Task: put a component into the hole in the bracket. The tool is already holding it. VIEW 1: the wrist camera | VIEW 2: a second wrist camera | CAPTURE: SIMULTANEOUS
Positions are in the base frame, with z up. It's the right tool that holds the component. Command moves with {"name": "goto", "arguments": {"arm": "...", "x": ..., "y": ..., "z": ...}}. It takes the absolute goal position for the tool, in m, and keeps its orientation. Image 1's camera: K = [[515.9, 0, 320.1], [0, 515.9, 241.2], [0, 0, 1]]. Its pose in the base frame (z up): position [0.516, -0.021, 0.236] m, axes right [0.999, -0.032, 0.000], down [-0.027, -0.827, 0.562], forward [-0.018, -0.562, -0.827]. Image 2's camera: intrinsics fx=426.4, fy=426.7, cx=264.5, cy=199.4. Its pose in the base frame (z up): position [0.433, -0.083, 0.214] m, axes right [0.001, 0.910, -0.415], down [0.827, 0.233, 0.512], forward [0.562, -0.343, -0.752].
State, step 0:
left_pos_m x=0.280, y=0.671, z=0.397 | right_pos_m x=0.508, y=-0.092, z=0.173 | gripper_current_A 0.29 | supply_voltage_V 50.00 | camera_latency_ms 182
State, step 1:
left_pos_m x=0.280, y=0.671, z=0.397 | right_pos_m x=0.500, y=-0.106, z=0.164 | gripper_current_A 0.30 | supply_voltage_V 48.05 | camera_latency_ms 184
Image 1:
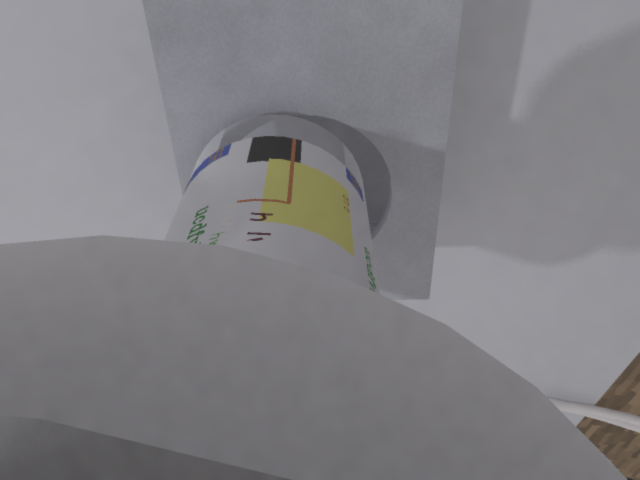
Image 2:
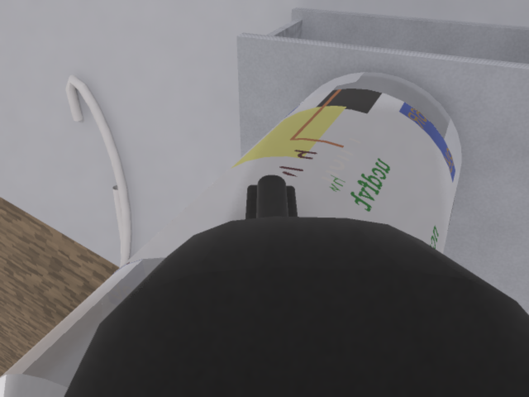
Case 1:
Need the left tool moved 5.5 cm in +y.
{"name": "goto", "arguments": {"arm": "left", "x": 0.280, "y": 0.726, "z": 0.397}}

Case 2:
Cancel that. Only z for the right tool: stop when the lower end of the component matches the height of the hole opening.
{"name": "goto", "arguments": {"arm": "right", "x": 0.500, "y": -0.106, "z": 0.162}}
